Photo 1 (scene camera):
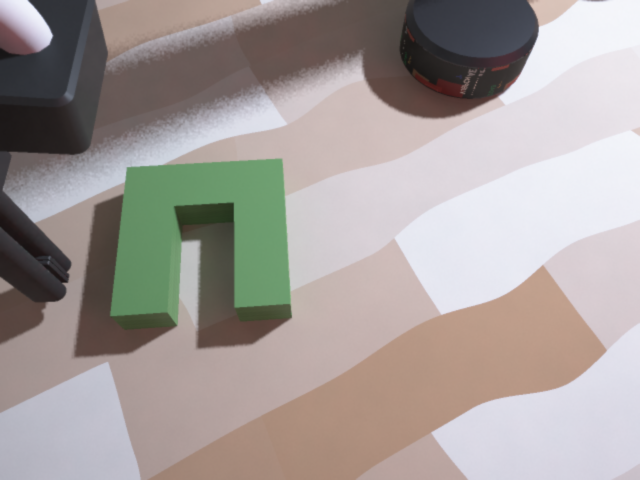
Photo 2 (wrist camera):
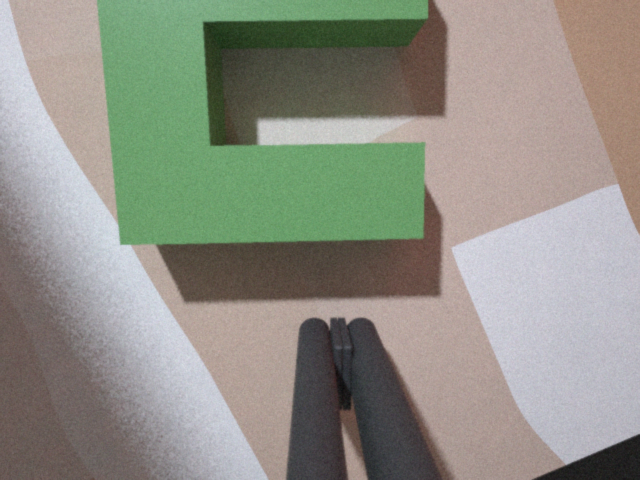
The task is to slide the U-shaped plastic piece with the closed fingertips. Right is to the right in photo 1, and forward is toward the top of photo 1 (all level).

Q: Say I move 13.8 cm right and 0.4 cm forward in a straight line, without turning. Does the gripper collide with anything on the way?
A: Yes
